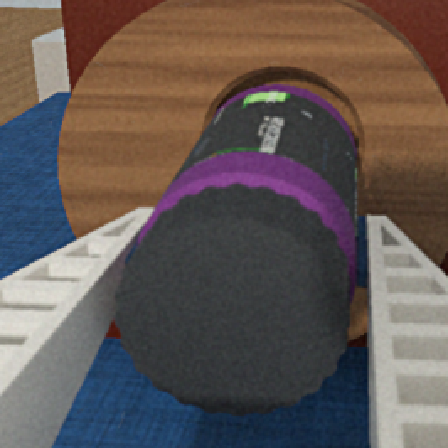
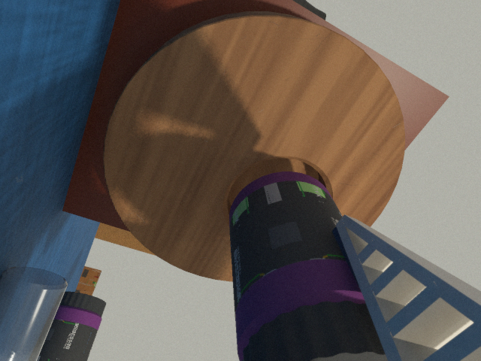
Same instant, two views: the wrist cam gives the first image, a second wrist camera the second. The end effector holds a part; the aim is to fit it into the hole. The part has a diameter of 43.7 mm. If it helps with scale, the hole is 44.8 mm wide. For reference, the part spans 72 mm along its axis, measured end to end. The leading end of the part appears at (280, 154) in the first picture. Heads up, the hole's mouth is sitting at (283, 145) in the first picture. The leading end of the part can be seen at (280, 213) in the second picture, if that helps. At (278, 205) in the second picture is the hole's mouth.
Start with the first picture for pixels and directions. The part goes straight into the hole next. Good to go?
Yes. It's lined up and straight, so slide it straight in.
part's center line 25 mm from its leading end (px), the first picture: (268, 196)
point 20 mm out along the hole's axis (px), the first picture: (274, 175)
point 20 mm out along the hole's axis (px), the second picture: (287, 235)
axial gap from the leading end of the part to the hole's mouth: 6.4 mm
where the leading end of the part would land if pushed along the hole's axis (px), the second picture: (277, 205)
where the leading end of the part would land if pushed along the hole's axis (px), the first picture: (282, 146)
